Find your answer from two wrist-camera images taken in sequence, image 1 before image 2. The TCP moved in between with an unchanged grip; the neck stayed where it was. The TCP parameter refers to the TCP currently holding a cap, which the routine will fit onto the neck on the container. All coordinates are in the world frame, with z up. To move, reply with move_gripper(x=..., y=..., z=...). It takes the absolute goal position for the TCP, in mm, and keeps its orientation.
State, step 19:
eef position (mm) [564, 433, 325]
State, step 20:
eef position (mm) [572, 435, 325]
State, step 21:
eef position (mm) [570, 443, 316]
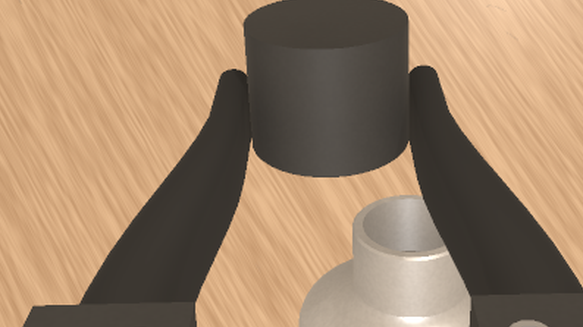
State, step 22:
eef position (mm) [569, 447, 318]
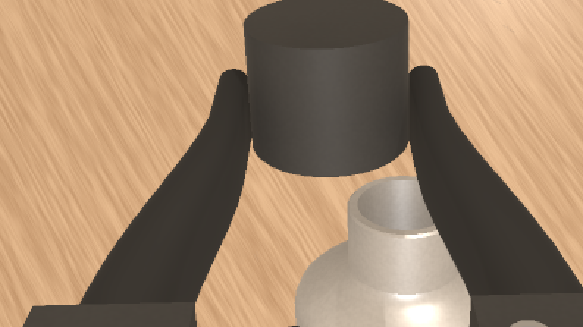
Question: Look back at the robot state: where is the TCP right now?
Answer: [569, 447, 318]
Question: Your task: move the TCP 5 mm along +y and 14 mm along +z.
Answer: move_gripper(x=569, y=452, z=332)
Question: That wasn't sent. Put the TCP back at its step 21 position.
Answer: move_gripper(x=570, y=443, z=316)
